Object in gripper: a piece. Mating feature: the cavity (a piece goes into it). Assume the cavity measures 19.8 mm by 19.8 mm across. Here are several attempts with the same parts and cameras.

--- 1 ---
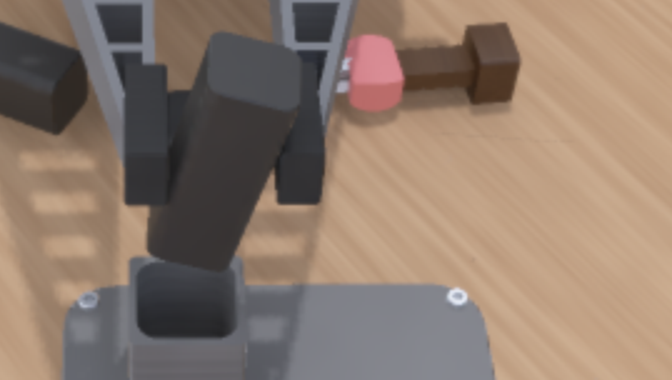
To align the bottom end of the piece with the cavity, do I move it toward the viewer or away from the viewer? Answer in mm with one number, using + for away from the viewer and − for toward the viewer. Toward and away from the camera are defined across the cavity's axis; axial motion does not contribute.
-5.7
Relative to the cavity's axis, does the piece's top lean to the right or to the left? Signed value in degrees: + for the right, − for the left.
14
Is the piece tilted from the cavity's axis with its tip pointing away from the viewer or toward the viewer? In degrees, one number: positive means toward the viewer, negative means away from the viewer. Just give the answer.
1
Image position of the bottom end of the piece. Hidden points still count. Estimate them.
(188, 235)

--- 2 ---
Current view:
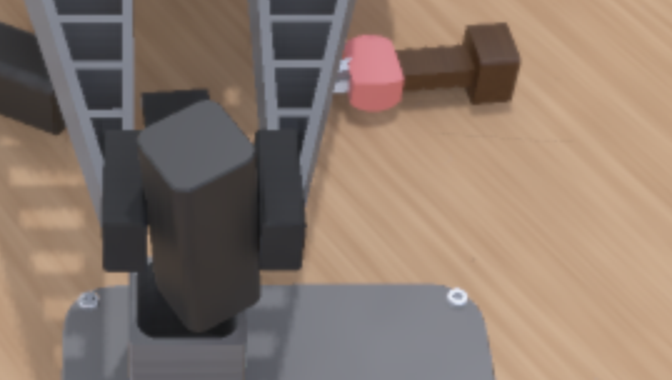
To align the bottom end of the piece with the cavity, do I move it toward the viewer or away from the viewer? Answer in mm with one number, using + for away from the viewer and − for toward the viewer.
-0.6
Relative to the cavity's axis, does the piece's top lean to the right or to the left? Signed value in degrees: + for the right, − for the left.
-4
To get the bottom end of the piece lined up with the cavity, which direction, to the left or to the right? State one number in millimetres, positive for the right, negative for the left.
-4.0
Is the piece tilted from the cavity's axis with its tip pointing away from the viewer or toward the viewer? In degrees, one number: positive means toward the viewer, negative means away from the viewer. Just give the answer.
-5
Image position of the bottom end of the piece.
(208, 289)

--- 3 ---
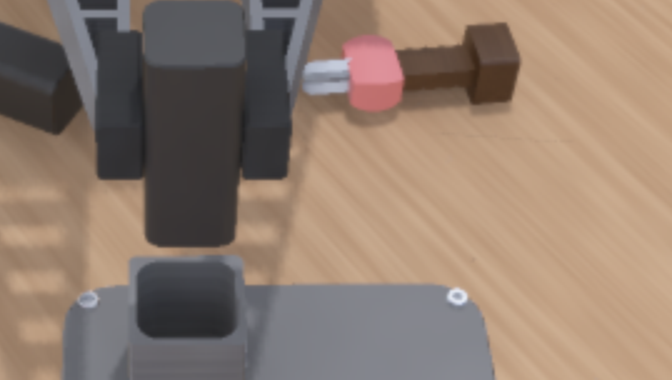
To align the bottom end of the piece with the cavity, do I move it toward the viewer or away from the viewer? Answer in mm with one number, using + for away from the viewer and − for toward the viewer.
0.0
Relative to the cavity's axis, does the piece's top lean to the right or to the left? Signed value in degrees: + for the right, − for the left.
0
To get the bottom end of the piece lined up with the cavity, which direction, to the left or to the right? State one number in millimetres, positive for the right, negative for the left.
0.0
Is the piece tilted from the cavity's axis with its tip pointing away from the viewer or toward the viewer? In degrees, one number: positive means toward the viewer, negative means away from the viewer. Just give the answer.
0
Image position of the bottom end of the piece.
(189, 214)

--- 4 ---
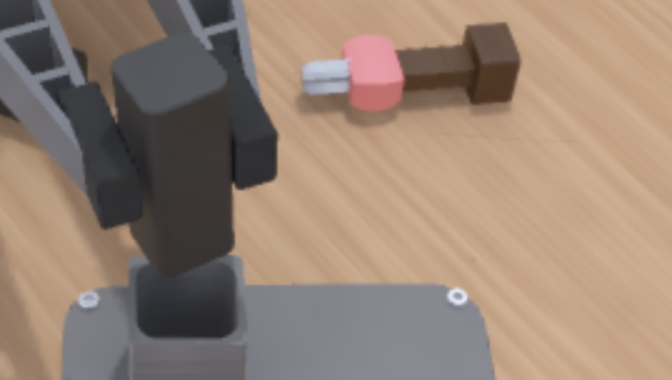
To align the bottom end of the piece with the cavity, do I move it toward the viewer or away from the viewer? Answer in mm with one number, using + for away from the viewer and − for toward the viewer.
-6.5
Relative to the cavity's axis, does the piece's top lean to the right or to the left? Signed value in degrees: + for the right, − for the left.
-4
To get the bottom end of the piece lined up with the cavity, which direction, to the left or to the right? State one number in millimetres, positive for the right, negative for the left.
1.3
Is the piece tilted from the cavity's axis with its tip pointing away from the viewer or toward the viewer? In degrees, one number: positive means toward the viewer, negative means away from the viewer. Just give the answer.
-1
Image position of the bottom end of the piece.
(181, 238)

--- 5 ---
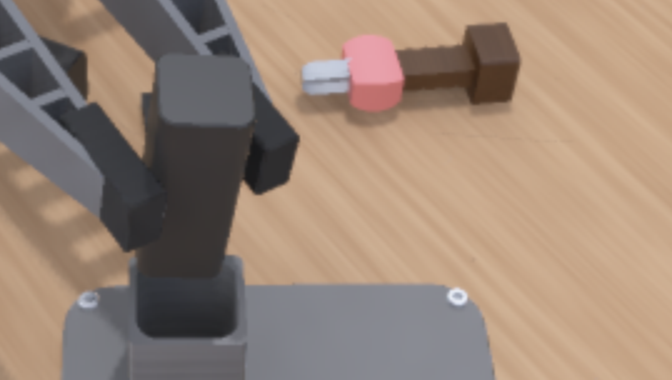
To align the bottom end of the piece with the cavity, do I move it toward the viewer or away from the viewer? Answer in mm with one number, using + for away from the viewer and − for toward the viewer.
-5.3
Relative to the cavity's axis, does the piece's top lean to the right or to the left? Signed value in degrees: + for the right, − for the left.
6
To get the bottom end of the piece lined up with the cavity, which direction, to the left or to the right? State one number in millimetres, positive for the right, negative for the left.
2.1
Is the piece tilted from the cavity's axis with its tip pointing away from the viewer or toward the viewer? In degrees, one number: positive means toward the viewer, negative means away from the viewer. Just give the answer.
-4
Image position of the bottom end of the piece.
(177, 244)
